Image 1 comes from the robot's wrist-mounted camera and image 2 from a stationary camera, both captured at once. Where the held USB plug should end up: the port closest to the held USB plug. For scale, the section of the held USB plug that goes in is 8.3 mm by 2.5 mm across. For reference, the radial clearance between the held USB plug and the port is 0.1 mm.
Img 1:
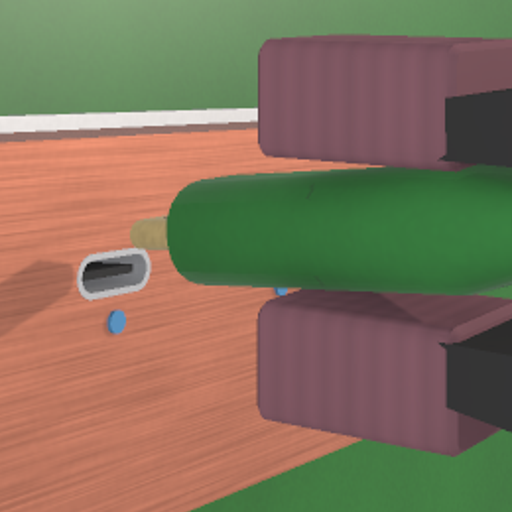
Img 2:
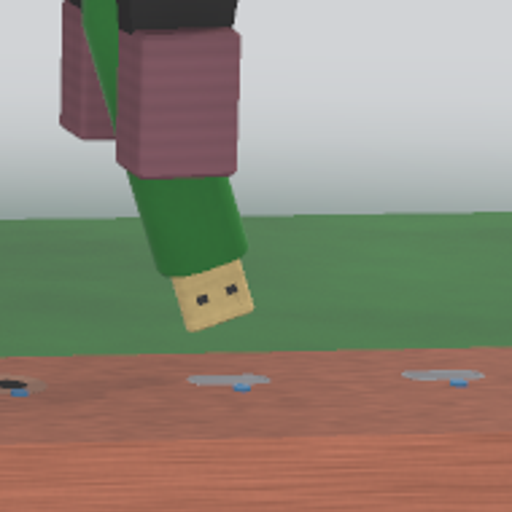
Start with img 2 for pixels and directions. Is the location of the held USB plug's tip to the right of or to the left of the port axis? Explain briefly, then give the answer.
Tip at (220,320), port at (228,379)
Gap along the axis ≈ 5.8 mm
Pushed straight in, it lands at (219,370)
Its miss has a component of 9.5 px to the left
Scale that way ≈ 9.03 px/mm
Offset = 9.5 / 9.03 = 1.1 mm
Final answer: Left

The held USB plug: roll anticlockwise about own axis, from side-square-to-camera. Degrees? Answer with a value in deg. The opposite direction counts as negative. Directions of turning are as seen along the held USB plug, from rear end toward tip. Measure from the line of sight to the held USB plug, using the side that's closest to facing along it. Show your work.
Across its tip, its midline runs from (188,332) to (253,309)
Square to the camera, that would run from (185,329) to (256,311)
So it's rolled about 19° anticlockwise
Final answer: 19

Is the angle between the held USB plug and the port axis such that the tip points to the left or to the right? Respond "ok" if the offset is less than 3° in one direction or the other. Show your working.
Tip at (220,320)
10 mm back along its center line: (196,237)
If it were straight, that would be at (223,234)
The difference has a component of 27.0 px to the left
At about 8.97 px/mm, that's 27.0 / 8.97 = 3.0 mm
Its rear end leans asin(3.0 / 10) = 17° that way, so its tip points to the right
Final answer: Right

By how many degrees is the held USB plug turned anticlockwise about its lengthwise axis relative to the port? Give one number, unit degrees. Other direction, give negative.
3

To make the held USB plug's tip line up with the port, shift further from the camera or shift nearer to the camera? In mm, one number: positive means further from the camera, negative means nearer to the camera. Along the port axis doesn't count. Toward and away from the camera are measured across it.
-3.8

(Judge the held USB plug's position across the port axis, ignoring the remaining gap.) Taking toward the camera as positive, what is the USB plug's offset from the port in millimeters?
-3.8 mm
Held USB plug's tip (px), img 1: (169,229)
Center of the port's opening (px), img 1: (114,273)
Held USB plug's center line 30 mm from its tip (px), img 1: (408,227)
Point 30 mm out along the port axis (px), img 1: (414,290)
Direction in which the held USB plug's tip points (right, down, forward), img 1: [-0.67, 0.15, 0.73]
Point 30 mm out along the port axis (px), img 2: (236,117)
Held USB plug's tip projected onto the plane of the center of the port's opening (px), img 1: (117,227)

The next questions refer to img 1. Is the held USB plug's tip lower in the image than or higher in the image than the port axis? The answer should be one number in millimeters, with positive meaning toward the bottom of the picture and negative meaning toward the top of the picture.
-3.9

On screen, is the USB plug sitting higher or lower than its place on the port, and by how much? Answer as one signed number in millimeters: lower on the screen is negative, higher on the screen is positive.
+3.9 mm
